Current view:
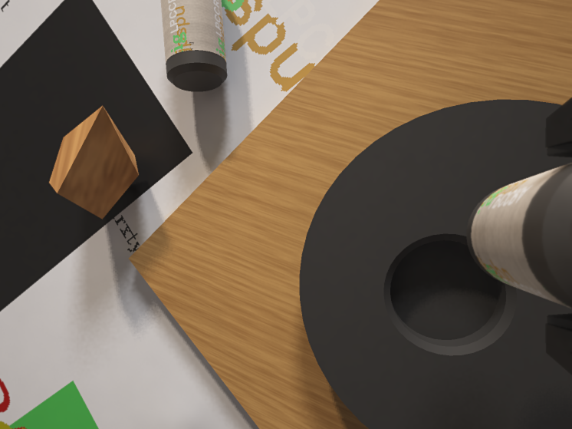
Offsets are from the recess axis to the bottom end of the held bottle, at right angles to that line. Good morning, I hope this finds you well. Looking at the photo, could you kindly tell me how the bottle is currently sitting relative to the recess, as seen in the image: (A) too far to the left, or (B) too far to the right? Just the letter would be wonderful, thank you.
B

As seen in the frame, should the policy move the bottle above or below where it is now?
Below

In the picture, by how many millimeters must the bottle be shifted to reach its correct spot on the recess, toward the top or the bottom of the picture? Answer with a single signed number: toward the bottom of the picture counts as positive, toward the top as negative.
+18 mm

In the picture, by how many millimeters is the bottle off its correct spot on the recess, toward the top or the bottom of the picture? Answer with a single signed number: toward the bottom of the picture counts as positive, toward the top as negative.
-18 mm
